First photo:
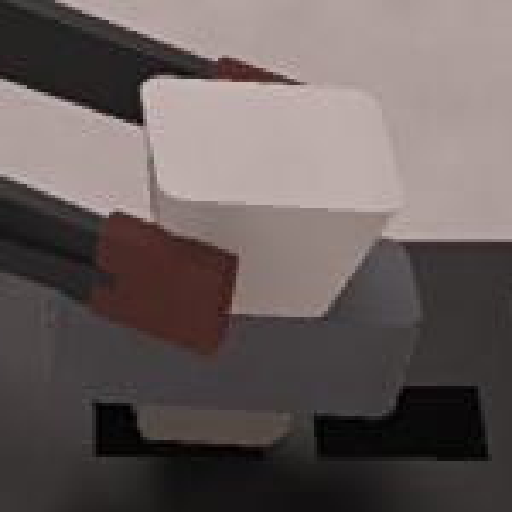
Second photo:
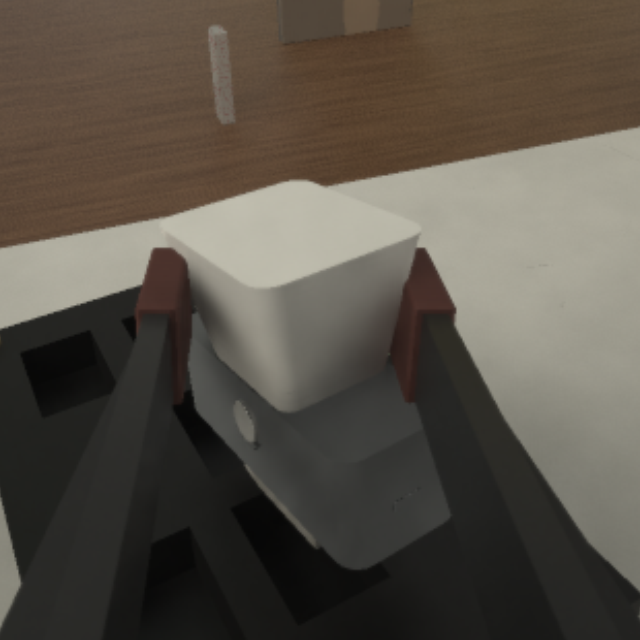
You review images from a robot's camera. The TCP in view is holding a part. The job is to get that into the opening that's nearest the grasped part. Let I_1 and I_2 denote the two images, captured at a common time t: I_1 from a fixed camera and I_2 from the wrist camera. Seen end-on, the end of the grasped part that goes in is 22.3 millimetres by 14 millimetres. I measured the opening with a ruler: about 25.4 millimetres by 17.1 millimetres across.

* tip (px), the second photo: (313, 500)
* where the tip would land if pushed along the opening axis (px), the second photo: (314, 516)
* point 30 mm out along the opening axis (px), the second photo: (298, 406)
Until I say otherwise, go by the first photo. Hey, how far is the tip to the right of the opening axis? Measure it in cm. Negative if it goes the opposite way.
0.37
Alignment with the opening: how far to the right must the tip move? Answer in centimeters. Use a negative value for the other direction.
-0.37
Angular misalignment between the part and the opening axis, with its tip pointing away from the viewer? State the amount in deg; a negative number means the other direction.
0.3
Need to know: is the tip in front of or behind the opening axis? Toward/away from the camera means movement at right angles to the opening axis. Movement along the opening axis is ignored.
in front
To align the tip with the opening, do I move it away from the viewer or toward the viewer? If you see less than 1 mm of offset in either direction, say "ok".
away
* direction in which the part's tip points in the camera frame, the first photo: [-0.07, 0.73, 0.68]
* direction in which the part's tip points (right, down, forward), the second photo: [0.11, 0.93, 0.34]
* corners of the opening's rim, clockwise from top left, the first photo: (92, 383), (258, 384), (264, 458), (93, 456)
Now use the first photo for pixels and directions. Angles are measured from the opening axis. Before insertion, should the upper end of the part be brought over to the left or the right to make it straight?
left
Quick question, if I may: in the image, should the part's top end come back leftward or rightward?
It should come back 7.9° leftward.
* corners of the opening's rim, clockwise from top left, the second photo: (229, 508), (312, 470), (391, 576), (298, 626)
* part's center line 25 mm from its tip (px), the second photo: (299, 377)
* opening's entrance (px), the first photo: (177, 420)
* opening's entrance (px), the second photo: (306, 540)
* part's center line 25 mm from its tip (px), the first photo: (233, 289)
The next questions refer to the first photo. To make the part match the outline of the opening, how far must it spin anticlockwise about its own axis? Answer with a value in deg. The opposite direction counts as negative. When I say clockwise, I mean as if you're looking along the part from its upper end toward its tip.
-4.6
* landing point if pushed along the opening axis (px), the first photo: (200, 436)
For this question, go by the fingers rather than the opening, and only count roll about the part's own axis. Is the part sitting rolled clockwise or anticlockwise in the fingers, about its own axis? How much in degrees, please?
29.6 degrees anticlockwise
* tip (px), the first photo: (202, 416)
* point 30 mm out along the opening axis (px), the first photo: (185, 265)
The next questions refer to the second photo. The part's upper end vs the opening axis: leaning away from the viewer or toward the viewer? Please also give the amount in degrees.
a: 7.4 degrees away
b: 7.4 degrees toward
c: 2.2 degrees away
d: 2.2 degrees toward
a
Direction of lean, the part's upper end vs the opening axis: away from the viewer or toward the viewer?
away
